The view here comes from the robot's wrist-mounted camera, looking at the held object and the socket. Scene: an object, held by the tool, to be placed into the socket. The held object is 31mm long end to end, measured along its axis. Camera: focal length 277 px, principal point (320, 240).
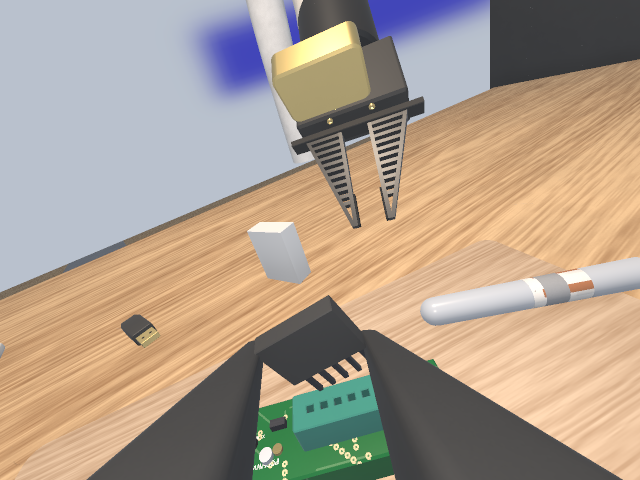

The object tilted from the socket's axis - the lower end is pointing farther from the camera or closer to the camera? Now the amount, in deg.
2° farther

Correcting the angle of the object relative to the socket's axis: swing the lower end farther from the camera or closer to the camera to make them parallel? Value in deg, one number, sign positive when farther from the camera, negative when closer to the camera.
-2

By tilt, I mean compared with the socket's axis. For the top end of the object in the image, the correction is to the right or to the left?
right

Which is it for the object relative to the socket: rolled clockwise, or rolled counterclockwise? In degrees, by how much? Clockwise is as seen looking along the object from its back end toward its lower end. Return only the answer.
1° clockwise
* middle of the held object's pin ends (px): (346, 375)
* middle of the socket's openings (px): (337, 400)
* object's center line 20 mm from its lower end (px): (313, 345)
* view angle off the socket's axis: 35°
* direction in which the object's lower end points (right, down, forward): [0.55, 0.69, 0.47]
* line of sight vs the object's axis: 39°
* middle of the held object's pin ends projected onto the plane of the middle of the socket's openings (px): (353, 395)
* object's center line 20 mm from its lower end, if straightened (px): (331, 332)
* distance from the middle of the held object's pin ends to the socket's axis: 6 mm
